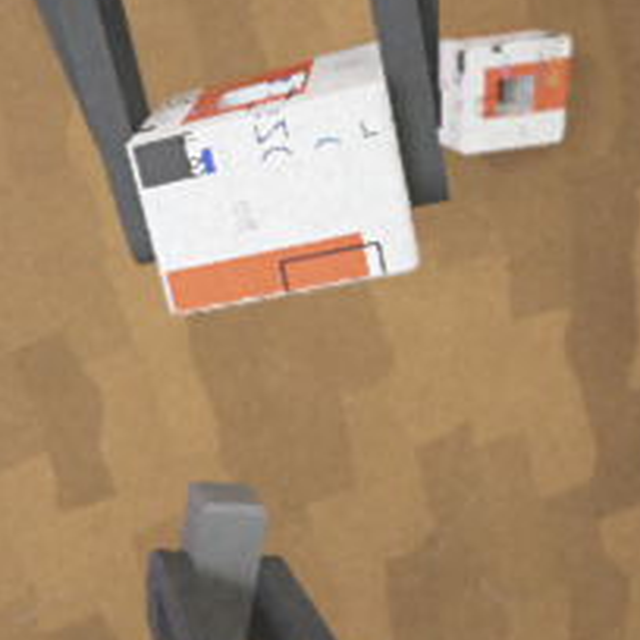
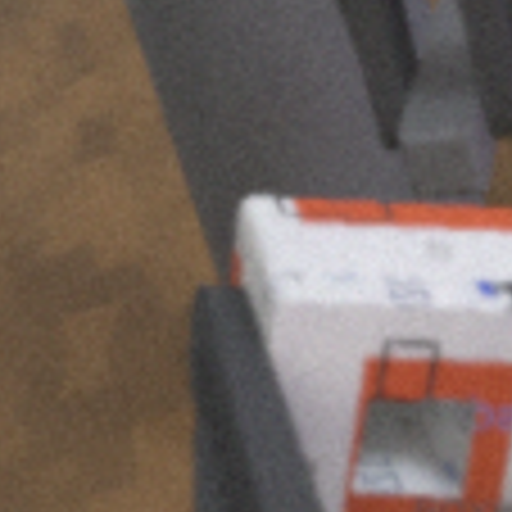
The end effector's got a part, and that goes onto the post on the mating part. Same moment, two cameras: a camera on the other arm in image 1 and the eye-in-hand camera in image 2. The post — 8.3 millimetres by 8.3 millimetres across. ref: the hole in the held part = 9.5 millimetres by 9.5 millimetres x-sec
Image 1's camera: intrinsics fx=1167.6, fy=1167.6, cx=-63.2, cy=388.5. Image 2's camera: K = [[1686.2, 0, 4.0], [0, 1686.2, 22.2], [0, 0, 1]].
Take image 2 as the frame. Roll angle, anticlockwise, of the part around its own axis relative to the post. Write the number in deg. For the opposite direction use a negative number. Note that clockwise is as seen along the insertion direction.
-20
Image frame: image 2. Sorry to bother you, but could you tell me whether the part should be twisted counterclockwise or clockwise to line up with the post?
Counterclockwise
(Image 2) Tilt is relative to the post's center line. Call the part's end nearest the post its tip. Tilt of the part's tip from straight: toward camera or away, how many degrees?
Away, 9°
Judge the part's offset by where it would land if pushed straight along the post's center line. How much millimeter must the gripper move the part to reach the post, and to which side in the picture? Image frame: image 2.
3.5 mm to the right
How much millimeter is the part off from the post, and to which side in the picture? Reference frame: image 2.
3.5 mm to the left
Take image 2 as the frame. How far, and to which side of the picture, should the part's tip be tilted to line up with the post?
20° to the right
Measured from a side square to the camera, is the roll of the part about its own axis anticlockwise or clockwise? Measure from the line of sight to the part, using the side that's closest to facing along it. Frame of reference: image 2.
clockwise
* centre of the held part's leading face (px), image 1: [297, 256]
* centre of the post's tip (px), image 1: [227, 493]
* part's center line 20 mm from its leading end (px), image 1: [260, 92]
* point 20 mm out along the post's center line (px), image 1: [251, 344]
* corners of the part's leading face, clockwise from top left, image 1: [201, 245], [413, 200], [419, 269], [170, 316]
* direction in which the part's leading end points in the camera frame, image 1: [0.31, 0.90, 0.31]
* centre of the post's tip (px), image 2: [441, 167]
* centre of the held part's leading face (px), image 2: [364, 327]
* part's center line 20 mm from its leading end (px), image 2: [414, 446]
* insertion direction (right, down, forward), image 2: [0.34, -0.41, 0.85]
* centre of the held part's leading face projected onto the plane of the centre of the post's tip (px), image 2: [407, 171]
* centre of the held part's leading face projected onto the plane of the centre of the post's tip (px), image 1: [257, 494]
